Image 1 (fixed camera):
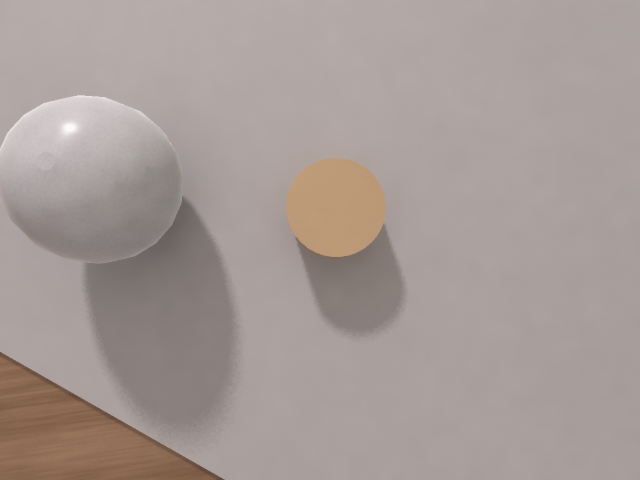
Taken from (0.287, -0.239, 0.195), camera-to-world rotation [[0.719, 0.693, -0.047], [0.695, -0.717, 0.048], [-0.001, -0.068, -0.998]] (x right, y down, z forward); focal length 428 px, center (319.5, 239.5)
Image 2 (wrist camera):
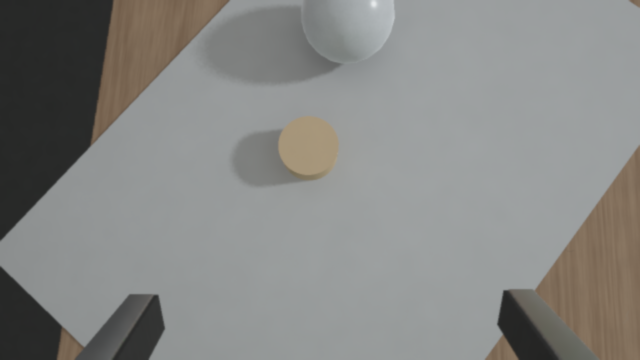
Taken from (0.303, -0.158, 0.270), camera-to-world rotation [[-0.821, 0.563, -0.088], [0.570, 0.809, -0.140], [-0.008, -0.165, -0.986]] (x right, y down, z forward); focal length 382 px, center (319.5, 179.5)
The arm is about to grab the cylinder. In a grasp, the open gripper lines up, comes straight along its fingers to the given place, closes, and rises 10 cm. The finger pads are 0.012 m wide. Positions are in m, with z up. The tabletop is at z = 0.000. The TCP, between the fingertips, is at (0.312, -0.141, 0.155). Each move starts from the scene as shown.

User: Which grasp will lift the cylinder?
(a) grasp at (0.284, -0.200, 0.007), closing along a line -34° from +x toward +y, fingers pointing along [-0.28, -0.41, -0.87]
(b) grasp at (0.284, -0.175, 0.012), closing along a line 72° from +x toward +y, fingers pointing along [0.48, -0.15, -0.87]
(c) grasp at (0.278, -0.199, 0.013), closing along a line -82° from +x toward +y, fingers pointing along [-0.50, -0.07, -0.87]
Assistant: (c)

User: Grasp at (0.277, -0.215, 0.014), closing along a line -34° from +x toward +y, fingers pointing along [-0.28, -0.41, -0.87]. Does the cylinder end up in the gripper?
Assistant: Yes

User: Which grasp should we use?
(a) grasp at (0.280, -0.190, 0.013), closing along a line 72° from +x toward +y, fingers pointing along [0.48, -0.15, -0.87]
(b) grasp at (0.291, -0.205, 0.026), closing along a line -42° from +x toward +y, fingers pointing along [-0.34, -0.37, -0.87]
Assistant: (a)

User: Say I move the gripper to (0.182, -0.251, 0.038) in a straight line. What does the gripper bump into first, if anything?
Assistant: The ball

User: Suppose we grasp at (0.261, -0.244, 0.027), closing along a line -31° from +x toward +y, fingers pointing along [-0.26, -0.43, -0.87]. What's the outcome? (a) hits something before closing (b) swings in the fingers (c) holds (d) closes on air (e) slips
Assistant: d

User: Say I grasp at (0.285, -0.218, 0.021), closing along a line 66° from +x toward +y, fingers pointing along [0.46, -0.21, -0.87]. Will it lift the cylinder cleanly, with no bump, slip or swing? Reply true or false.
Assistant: true

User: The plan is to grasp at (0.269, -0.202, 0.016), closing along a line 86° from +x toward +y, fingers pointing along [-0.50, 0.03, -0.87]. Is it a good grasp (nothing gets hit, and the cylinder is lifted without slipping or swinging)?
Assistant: Yes.

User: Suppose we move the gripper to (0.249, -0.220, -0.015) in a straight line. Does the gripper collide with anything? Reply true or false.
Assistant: true

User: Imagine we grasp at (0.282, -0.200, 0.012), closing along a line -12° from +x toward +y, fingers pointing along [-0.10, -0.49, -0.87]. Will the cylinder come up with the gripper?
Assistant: No

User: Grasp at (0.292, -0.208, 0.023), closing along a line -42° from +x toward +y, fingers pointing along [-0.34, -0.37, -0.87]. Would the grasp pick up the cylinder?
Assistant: No.

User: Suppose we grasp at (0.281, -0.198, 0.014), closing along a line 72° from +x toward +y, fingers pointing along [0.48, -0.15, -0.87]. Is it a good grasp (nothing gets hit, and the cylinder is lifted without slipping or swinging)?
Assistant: Yes.
